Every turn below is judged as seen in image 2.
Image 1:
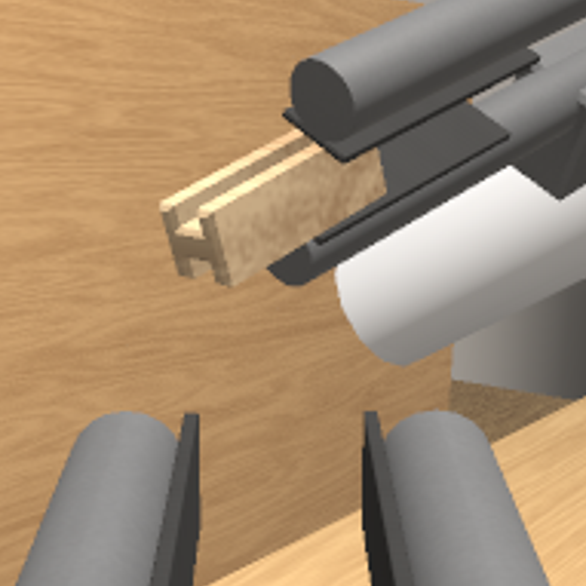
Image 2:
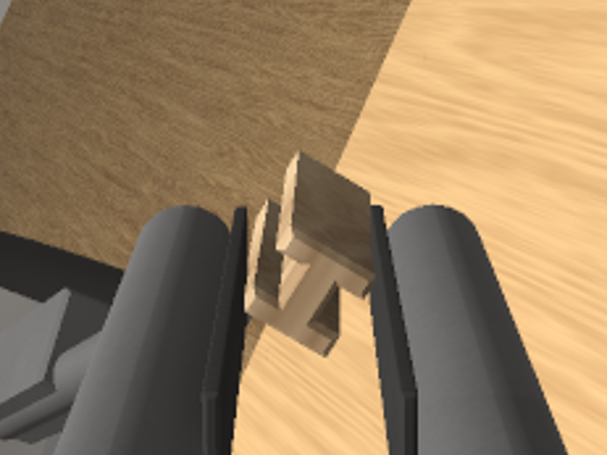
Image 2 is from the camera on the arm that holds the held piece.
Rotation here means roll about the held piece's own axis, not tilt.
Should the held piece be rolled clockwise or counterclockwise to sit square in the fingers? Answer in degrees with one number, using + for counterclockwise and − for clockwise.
31

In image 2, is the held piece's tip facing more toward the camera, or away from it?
away

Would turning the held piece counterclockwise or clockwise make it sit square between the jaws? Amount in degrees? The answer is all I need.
counterclockwise, 31 degrees
